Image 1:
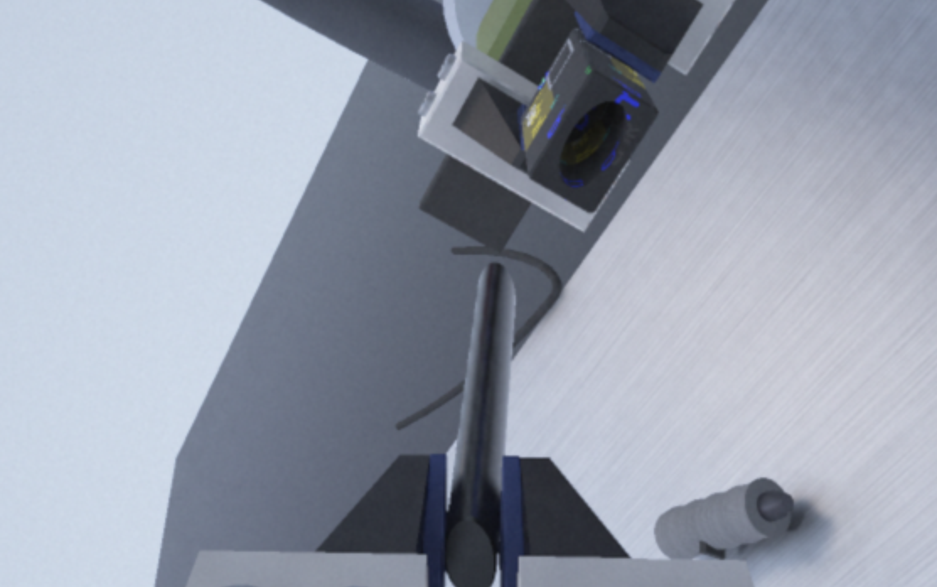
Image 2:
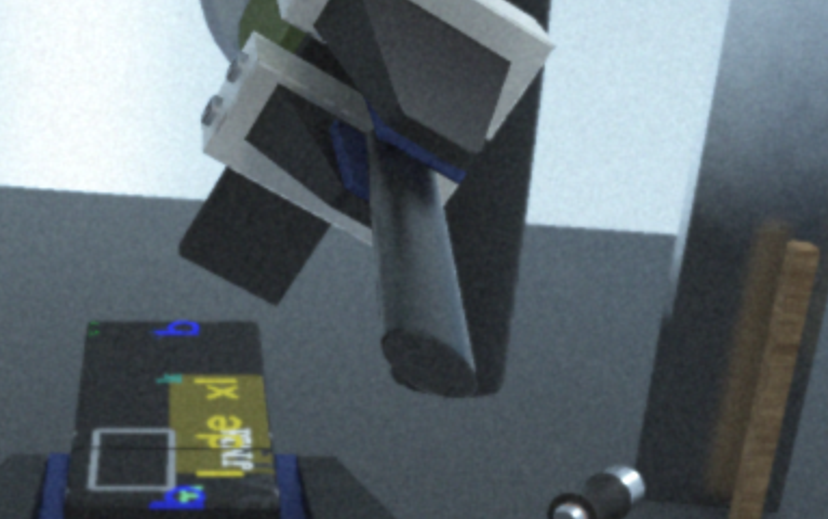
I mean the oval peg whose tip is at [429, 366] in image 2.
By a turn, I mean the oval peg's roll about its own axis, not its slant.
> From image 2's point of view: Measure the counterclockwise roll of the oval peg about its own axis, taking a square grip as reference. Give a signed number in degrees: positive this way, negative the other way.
-4
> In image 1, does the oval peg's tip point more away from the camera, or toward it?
away
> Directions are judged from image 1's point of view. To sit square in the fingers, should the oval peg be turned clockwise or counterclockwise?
clockwise
